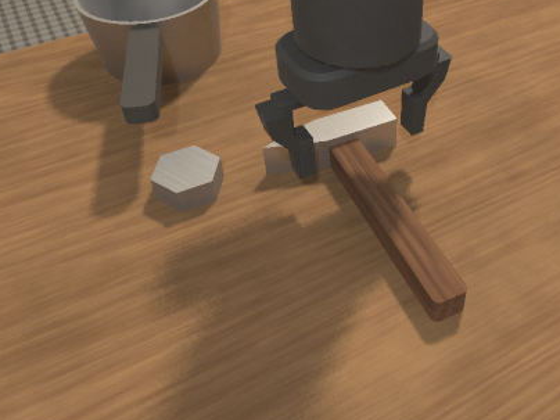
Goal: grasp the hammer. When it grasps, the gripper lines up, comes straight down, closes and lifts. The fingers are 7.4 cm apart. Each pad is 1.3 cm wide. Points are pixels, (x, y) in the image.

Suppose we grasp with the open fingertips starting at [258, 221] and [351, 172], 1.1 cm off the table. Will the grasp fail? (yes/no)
yes
